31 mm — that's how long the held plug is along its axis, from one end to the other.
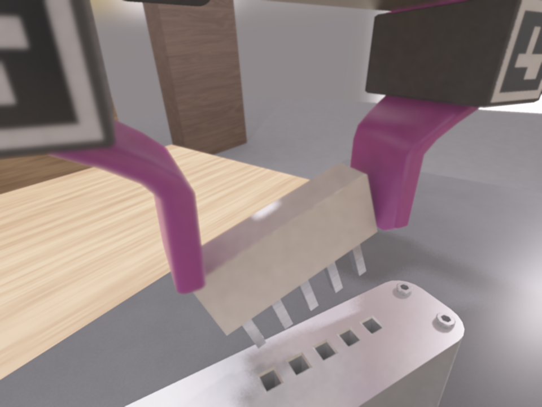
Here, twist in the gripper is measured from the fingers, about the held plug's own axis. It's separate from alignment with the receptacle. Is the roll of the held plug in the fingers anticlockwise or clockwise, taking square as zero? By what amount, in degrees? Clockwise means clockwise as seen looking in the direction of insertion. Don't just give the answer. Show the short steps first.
Across its leading end, its midline runs from (256, 344) to (363, 268)
Square in the fingers, that would run from (256, 344) to (363, 268)
So it's rolled about 0°
So: 0°

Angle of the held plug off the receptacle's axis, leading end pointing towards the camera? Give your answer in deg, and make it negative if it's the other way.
-10

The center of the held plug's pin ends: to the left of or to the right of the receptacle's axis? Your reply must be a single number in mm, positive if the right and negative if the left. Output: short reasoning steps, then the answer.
Leading end at (312, 304), receptacle at (325, 349)
Gap along the axis ≈ 10.2 mm
Pushed straight in, it lands at (312, 331)
Its miss has a component of 13.6 px to the left
Scale that way ≈ 3.8 px/mm
Offset = 13.6 / 3.8 = 3.6 mm
So: -3.6

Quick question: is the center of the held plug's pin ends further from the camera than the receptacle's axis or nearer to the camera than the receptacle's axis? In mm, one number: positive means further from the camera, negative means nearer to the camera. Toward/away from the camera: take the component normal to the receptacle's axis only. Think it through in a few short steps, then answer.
Leading end at (312, 304), receptacle at (325, 349)
Gap along the axis ≈ 10.2 mm
Pushed straight in, it lands at (312, 331)
Its miss has a component of 16.4 px further from the camera
Scale that way ≈ 3.23 px/mm
Offset = 16.4 / 3.23 = 5.1 mm
So: 5.1

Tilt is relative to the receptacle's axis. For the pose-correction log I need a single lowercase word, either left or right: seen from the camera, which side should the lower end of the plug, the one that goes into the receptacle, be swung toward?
left

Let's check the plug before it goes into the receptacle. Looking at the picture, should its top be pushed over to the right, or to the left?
Right
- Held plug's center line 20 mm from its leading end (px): (289, 252)
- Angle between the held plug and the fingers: 21°
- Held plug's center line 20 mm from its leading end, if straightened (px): (312, 241)
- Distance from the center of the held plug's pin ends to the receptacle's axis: 6.2 mm
